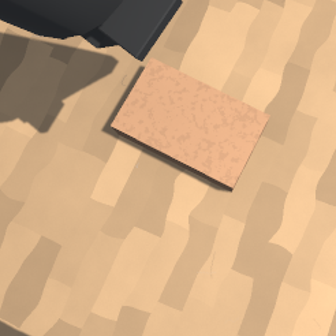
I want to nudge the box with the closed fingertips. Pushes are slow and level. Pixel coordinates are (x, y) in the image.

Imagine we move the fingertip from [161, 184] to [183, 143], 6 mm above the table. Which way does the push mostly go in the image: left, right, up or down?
up

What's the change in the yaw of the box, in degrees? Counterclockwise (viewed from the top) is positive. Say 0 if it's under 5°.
0
